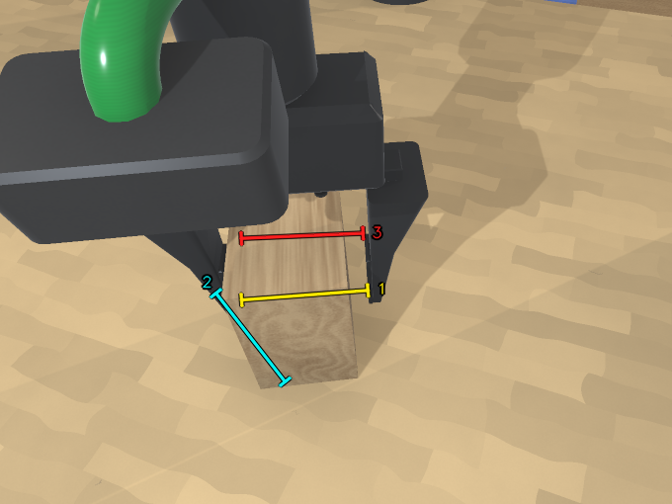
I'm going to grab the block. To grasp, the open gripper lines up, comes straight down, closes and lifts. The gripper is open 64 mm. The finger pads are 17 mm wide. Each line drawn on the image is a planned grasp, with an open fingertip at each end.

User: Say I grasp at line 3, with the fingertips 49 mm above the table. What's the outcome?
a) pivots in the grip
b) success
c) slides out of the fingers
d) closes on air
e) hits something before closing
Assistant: b
